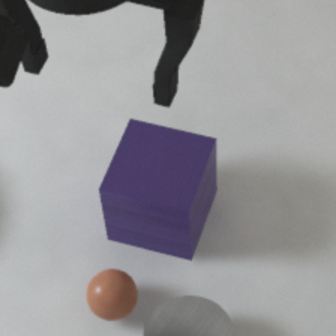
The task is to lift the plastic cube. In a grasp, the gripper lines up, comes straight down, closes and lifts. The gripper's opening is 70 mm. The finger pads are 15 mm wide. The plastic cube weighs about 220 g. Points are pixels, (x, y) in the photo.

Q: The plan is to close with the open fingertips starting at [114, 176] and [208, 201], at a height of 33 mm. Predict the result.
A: It's held firmly, and lifts cleanly.
